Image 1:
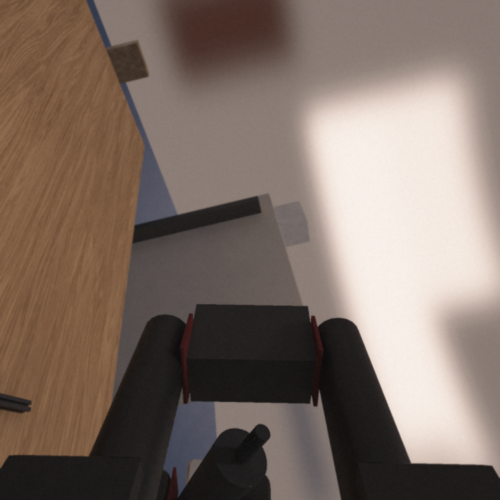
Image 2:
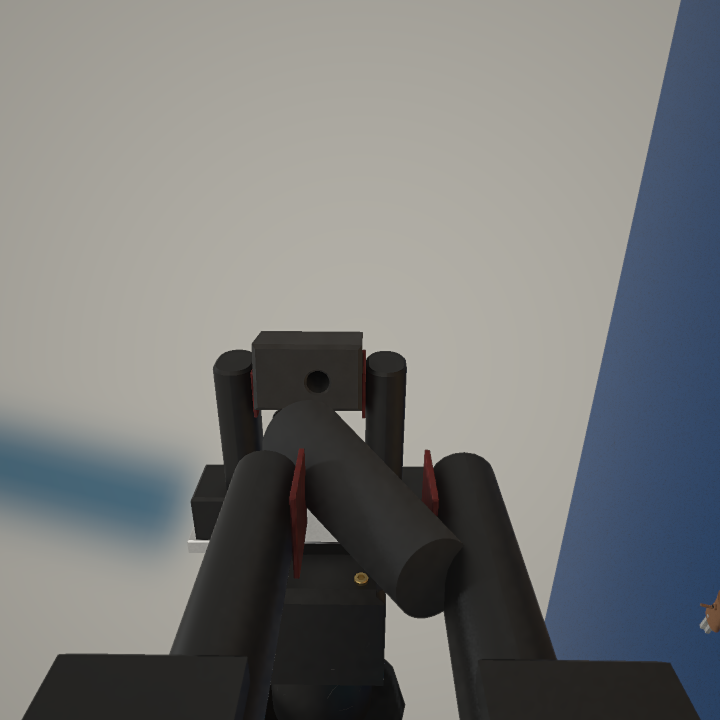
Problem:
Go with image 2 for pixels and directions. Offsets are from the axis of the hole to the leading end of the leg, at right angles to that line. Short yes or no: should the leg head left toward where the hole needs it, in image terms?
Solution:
No
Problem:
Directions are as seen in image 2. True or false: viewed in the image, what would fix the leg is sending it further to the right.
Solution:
True
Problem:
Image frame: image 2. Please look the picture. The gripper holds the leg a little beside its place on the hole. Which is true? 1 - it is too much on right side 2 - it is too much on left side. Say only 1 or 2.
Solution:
2
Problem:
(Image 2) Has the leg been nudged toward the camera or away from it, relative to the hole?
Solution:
Away from it
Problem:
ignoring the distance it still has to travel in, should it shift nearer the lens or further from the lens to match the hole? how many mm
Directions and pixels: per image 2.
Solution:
nearer the lens, 4.4 mm
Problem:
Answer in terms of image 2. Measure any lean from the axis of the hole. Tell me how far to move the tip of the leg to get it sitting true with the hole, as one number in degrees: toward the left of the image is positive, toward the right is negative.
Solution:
-25°
